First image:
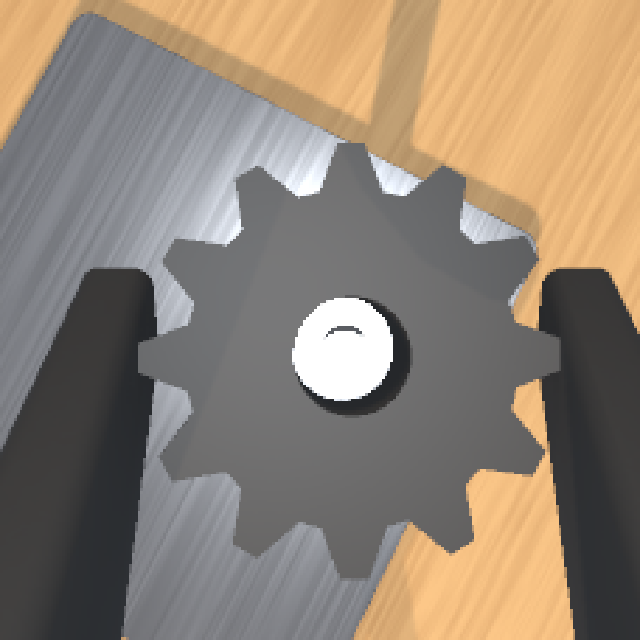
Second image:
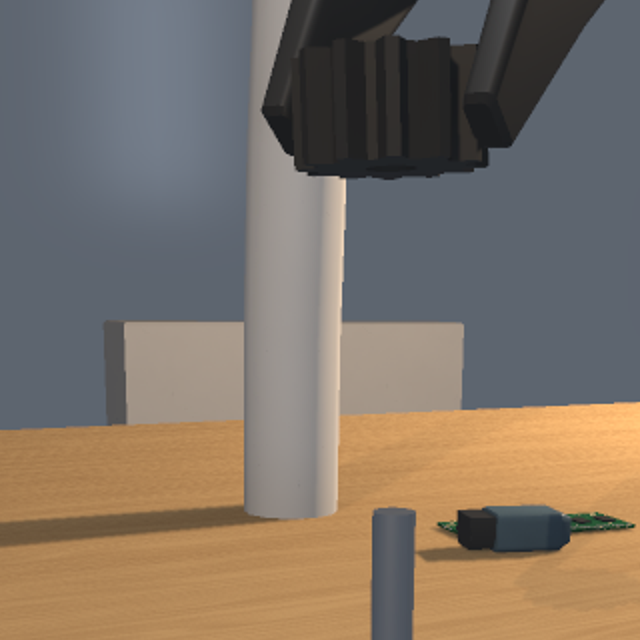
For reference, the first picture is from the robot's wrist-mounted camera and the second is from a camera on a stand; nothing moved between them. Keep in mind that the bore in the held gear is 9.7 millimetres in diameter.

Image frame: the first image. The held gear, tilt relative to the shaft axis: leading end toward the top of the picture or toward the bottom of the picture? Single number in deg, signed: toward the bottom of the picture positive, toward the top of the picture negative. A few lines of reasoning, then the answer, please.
Leading end at (342, 348)
10 mm back along its center line: (347, 352)
If it were straight, that would be at (341, 351)
The difference has a component of 0.1 px toward the bottom of the picture
At about 11.47 px/mm, that's 0.1 / 11.47 = 0.0 mm
Its tail end leans asin(0.0 / 10) = 0° that way
So: 0

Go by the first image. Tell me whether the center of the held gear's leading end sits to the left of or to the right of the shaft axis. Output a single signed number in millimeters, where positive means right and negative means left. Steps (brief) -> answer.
Leading end at (342, 348), shaft at (344, 362)
Gap along the axis ≈ 64.2 mm
Pushed straight on, it lands at (343, 332)
Its miss has a component of 1.7 px left
Scale that way ≈ 7.03 px/mm
Offset = 1.7 / 7.03 = 0.2 mm
So: -0.2

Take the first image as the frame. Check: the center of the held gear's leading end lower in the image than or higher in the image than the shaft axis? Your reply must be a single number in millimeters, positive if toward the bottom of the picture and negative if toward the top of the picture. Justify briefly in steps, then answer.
Leading end at (342, 348), shaft at (344, 362)
Gap along the axis ≈ 64.2 mm
Pushed straight on, it lands at (343, 332)
Its miss has a component of 29.2 px toward the top of the picture
Scale that way ≈ 7.17 px/mm
Offset = 29.2 / 7.17 = 4.1 mm
So: -4.1

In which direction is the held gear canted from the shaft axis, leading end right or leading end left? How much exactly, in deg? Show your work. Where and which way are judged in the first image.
Leading end at (342, 348)
10 mm back along its center line: (347, 352)
If it were straight, that would be at (341, 351)
The difference has a component of 5.4 px right
At about 11.24 px/mm, that's 5.4 / 11.24 = 0.5 mm
Its tail end leans asin(0.5 / 10) = 3° that way, so its leading end points left
So: Left, 3°
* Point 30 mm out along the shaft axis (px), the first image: (344, 373)
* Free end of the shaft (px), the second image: (394, 511)
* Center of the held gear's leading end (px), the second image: (391, 168)
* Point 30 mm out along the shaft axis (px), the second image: (397, 357)
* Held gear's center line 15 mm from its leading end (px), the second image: (389, 81)
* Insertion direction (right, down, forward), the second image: [-0.02, 0.97, 0.23]
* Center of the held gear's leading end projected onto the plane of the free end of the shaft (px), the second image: (385, 514)

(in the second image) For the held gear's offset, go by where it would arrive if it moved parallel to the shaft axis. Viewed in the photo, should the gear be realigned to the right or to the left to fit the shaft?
Right
